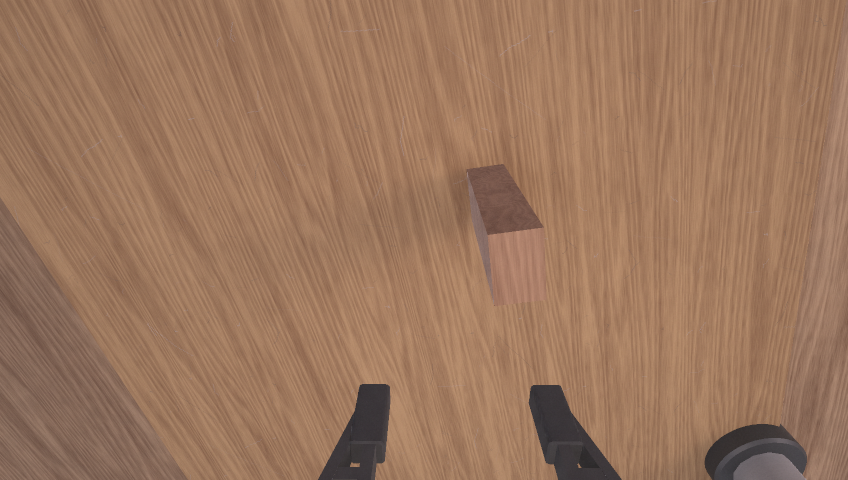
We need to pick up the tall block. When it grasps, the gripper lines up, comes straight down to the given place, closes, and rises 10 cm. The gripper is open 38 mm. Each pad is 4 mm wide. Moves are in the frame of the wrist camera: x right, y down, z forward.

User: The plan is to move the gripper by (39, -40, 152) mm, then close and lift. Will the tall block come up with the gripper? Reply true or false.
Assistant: true
